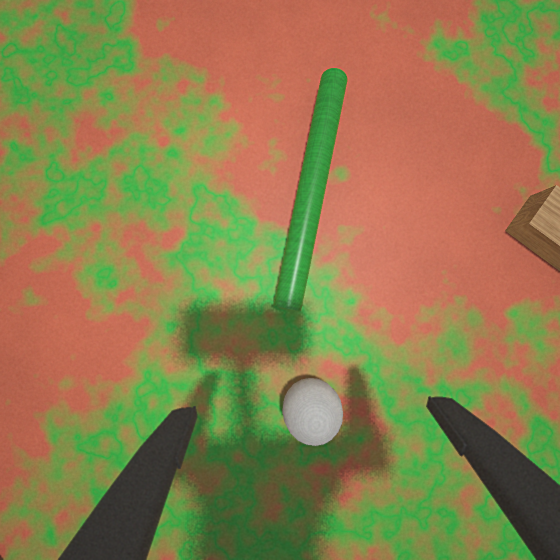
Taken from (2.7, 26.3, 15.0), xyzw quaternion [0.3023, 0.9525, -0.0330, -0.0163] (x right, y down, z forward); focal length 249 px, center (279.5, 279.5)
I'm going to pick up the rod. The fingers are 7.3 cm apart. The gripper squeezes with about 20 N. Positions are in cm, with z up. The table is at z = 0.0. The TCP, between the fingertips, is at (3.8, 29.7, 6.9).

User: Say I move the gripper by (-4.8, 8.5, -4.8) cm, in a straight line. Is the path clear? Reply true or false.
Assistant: true

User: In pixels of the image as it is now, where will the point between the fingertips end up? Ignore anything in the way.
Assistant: (475, 450)

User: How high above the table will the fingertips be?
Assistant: 2.1 cm

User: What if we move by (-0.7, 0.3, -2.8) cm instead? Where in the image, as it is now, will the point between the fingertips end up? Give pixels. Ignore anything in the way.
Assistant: (320, 373)

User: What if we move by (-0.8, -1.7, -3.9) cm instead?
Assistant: (294, 331)

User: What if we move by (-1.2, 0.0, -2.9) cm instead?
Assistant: (326, 360)

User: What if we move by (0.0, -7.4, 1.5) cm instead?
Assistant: (162, 202)

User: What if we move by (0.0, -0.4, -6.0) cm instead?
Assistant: (293, 353)

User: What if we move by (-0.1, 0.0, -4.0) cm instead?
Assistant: (302, 368)

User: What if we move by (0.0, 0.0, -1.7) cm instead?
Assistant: (306, 387)
